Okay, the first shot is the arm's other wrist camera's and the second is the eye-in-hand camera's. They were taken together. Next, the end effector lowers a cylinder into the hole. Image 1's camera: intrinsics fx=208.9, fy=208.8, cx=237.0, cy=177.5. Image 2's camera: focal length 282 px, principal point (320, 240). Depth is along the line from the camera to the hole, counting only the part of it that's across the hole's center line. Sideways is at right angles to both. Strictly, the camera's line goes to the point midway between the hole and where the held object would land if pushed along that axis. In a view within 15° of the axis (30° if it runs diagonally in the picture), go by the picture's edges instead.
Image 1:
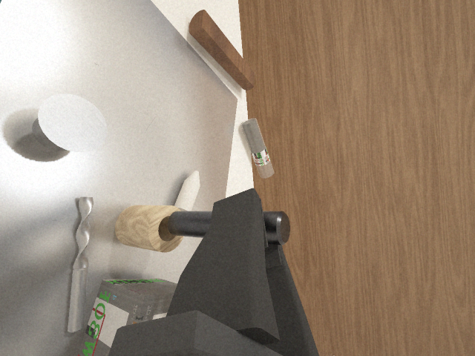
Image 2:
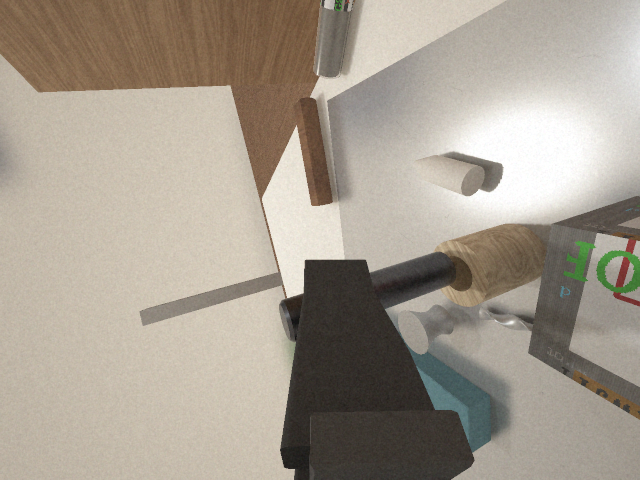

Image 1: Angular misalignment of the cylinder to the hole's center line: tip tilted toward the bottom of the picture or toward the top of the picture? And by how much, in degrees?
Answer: 1° down
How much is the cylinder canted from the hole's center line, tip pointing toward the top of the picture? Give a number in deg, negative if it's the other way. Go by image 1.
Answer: -1
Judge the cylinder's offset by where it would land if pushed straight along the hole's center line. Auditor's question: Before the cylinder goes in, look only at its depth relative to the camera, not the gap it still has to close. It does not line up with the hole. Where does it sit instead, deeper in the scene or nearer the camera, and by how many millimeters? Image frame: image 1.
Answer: Deeper in the scene, 2.6 mm
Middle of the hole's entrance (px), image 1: (168, 228)
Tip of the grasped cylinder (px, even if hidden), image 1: (176, 223)
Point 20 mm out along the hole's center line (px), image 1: (190, 230)
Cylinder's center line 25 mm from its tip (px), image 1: (204, 224)
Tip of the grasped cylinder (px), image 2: (444, 267)
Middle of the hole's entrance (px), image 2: (456, 273)
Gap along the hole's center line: 0.0031 m
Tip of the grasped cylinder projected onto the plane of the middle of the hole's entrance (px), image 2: (449, 266)
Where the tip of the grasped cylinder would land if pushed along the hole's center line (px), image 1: (172, 222)
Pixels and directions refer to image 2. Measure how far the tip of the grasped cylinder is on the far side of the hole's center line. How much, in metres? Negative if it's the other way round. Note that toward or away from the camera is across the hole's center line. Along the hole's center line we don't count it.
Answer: 0.0020
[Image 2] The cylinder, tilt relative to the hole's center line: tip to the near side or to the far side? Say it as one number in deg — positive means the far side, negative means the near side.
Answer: -1
